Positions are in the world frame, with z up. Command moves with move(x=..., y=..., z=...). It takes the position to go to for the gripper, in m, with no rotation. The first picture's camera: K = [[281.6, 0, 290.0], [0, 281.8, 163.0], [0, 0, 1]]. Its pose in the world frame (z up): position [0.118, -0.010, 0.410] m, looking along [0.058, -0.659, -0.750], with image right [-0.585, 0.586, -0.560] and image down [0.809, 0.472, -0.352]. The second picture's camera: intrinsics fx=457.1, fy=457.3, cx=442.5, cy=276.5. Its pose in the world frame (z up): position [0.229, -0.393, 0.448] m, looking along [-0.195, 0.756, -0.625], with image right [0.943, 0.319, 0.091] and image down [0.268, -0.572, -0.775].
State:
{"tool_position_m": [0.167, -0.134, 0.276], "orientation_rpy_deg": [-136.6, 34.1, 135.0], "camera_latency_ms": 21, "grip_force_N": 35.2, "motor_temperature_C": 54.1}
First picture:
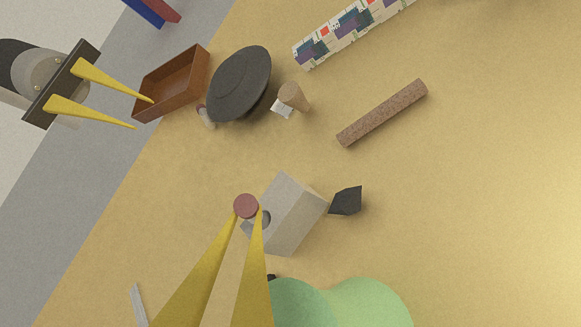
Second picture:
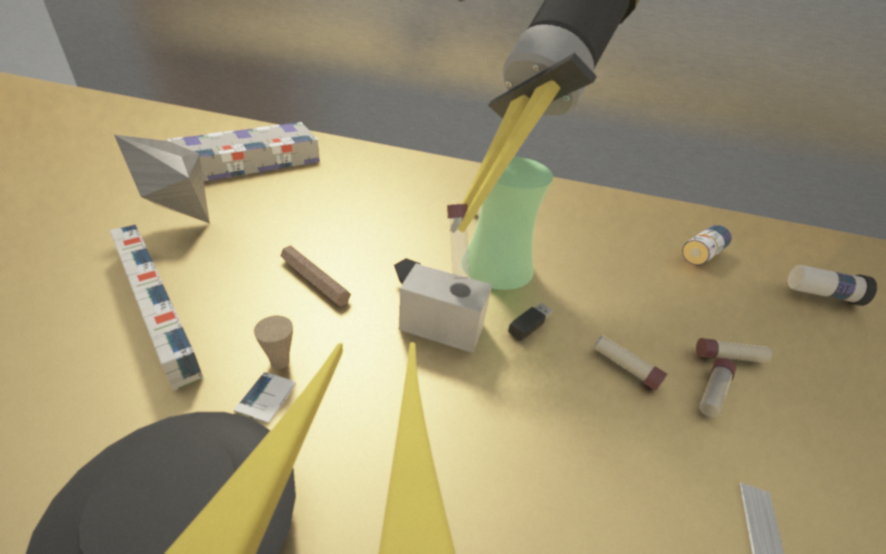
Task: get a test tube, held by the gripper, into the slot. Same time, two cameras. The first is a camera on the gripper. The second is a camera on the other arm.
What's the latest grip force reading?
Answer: 35.2 N

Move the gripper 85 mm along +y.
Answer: move(x=0.167, y=-0.049, z=0.276)
